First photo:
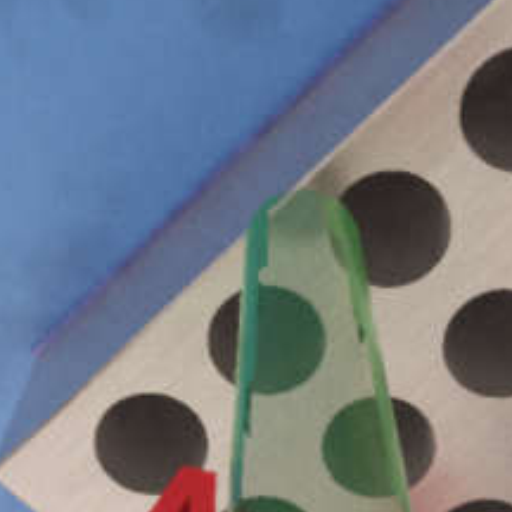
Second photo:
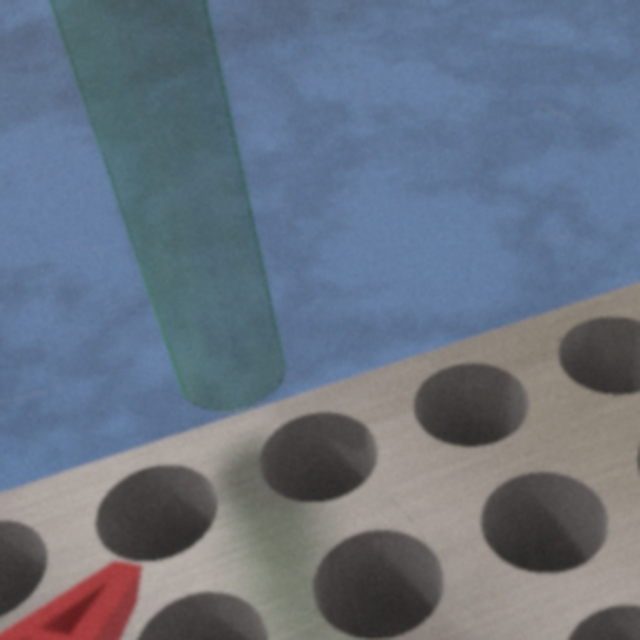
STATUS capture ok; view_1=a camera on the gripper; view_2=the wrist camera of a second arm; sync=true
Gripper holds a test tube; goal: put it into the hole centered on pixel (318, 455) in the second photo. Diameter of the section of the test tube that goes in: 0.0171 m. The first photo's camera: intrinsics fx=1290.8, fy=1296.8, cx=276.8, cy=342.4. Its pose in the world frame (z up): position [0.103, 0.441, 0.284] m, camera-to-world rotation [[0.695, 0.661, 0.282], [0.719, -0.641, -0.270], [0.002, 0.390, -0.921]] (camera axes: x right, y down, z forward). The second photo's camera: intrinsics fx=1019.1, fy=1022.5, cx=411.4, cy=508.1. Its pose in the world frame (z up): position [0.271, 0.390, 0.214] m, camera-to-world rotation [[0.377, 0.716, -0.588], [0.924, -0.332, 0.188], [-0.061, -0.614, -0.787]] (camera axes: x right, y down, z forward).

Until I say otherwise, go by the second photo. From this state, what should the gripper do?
Shift the test tube 10.3 mm right and 9.9 mm to the near side. Then push it straight in.
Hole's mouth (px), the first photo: (390, 229)
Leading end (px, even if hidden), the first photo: (302, 242)
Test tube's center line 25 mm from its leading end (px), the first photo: (305, 304)
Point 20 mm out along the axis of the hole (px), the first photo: (401, 273)
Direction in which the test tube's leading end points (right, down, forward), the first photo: [0.00, -0.39, 0.92]
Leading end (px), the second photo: (233, 376)
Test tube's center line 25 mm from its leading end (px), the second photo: (198, 248)
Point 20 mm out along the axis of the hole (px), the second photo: (300, 367)
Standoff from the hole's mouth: 11.9 mm
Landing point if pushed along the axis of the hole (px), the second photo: (247, 427)
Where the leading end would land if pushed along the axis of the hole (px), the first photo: (300, 218)
